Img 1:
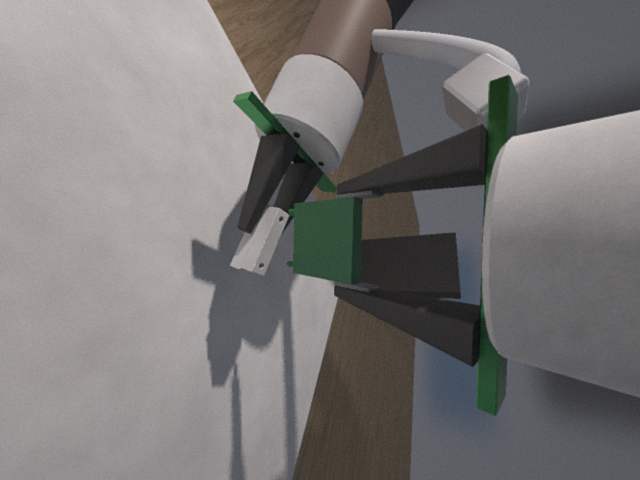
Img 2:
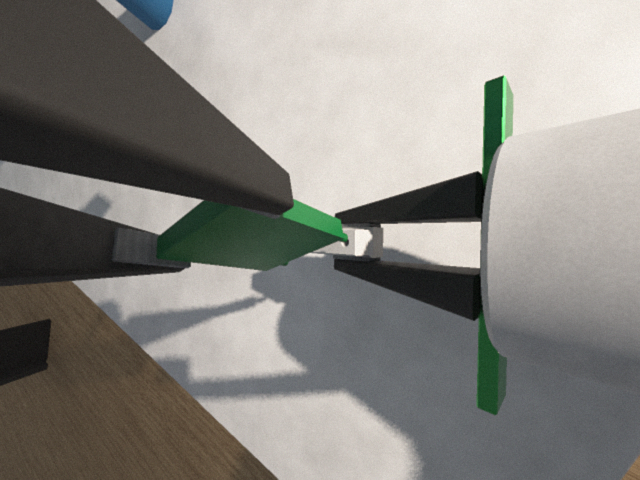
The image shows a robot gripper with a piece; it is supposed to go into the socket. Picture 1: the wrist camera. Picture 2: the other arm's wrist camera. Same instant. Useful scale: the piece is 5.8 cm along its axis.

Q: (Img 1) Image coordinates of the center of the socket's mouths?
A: (271, 242)

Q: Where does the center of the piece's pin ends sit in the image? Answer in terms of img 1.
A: (289, 238)

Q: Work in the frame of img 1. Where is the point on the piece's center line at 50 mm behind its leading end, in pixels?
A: (346, 240)

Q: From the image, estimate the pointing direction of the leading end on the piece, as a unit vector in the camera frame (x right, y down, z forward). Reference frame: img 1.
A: [-0.70, -0.03, 0.72]

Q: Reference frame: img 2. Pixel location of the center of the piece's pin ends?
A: (313, 251)

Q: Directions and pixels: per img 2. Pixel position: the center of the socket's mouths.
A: (317, 241)

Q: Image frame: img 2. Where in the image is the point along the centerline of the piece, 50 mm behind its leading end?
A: (214, 227)

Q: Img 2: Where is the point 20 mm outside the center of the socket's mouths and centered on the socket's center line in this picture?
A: (287, 241)

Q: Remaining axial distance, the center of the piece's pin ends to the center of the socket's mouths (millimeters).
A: 10 mm

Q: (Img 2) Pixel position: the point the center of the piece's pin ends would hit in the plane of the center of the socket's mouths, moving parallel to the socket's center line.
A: (327, 250)

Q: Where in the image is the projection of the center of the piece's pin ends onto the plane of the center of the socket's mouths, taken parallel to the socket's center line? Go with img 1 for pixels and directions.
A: (279, 235)

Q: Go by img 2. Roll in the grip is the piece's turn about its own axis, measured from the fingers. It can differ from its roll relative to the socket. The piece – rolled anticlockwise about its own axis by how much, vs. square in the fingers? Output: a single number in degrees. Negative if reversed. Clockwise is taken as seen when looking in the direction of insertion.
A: 0

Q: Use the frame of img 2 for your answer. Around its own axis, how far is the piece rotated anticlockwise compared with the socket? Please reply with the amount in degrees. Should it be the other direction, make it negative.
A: 22

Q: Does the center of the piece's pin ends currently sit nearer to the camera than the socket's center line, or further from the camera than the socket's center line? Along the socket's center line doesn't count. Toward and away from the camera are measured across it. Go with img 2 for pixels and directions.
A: nearer

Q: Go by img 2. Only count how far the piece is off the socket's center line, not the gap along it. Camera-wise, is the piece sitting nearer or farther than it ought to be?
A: nearer

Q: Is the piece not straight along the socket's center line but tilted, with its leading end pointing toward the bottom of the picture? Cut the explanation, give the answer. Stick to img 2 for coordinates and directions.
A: yes

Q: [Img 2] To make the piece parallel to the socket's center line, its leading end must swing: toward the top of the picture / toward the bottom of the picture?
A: up

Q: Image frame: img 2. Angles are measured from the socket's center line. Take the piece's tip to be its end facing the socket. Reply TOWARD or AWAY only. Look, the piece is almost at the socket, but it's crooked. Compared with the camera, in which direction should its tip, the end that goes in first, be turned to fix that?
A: TOWARD

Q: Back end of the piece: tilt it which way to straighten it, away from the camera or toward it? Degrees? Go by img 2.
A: Away from the camera, 5°

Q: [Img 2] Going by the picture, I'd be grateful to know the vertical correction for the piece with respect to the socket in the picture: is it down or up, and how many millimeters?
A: Up, 5 mm

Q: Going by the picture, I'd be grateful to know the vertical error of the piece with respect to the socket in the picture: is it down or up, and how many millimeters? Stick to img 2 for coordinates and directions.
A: Down, 5 mm

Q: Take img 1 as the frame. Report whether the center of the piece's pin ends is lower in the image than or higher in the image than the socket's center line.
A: higher
